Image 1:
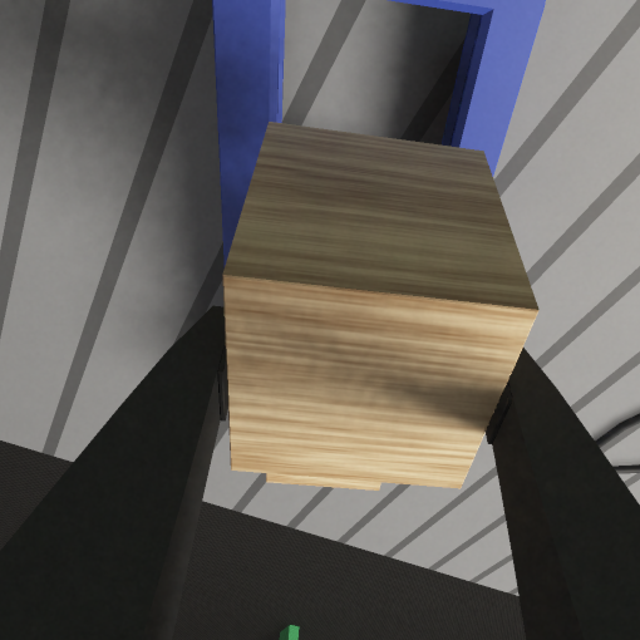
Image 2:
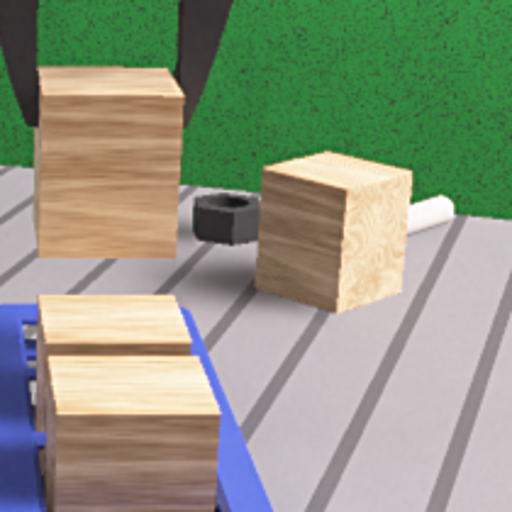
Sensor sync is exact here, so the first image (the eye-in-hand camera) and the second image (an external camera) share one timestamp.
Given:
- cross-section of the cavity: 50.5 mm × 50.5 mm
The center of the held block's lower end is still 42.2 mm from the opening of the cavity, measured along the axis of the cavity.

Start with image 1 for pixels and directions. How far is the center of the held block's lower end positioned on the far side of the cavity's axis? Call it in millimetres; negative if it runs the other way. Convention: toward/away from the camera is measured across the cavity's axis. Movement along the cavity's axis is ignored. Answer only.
13.4
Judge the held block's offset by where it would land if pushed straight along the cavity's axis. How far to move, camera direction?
13.4 mm toward the camera.
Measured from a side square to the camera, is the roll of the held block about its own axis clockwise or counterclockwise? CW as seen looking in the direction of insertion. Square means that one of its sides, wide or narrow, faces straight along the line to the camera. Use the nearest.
clockwise
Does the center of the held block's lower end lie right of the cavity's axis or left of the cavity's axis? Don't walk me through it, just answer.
left
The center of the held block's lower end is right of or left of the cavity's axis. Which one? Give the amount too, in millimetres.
left, 1.7 mm
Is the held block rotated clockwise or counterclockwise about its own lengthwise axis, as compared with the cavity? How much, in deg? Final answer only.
0 degrees
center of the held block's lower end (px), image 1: [363, 231]
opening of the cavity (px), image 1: [369, 107]
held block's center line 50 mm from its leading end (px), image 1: [363, 378]
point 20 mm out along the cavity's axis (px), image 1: [369, 137]
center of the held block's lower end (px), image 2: [101, 238]
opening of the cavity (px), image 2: [94, 339]
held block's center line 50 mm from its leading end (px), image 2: [106, 97]
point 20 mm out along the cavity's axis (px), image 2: [96, 287]
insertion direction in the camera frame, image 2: [-0.01, 0.94, 0.34]
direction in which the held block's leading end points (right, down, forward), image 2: [-0.01, 0.94, 0.34]
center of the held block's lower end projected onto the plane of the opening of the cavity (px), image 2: [98, 352]
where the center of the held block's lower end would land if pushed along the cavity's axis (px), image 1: [363, 155]
